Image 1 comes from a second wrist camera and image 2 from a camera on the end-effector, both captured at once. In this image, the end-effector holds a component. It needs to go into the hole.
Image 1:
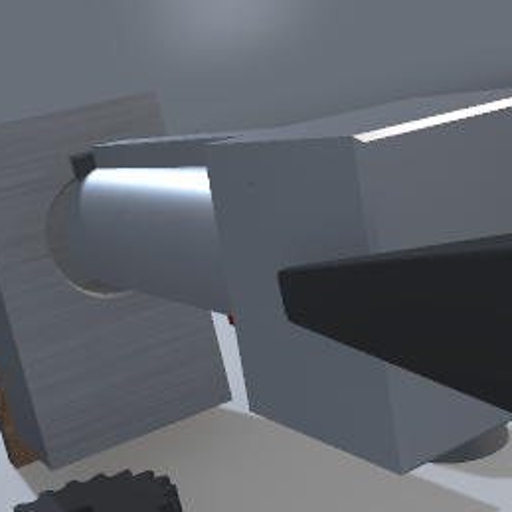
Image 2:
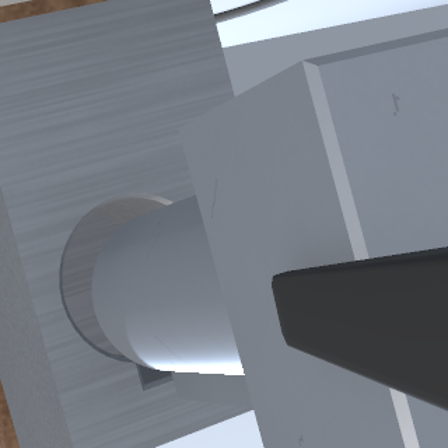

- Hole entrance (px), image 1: (109, 233)
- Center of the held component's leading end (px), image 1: (121, 223)
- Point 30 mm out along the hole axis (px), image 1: (146, 232)
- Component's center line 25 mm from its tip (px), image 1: (163, 228)
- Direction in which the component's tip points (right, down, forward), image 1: [-0.51, -0.08, 0.86]
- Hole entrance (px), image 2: (139, 278)
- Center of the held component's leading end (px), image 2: (168, 290)
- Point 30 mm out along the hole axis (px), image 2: (199, 278)
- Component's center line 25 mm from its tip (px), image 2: (209, 283)
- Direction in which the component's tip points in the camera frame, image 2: [-0.33, 0.08, 0.94]
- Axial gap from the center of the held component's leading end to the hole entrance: 12.9 mm
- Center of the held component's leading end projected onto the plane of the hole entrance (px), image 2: (144, 289)
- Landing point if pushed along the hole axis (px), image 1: (106, 224)
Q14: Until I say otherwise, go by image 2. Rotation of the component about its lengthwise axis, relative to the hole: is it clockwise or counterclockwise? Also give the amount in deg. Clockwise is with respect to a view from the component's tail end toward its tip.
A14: 2° clockwise
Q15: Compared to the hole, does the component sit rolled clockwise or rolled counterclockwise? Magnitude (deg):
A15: 2° clockwise
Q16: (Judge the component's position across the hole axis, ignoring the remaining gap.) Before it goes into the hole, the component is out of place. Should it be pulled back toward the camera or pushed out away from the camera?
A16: Pulled back
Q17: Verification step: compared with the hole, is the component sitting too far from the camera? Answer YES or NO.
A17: YES
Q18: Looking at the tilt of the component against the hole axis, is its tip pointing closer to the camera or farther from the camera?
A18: Farther
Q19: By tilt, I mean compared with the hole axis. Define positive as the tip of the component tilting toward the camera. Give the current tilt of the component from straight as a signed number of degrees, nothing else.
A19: -6
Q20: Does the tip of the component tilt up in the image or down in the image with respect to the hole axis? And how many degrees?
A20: 3° down
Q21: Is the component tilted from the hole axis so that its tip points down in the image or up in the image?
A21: Down
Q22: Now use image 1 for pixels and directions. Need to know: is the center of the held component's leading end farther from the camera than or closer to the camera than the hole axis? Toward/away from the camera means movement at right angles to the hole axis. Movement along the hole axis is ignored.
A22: Closer
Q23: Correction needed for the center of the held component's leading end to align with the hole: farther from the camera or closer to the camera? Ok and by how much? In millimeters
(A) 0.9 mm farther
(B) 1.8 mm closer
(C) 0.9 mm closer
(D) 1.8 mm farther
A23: A
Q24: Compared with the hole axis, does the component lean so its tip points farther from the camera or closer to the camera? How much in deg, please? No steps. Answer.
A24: 5° closer
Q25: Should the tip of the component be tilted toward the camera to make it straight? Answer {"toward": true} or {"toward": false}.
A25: {"toward": false}
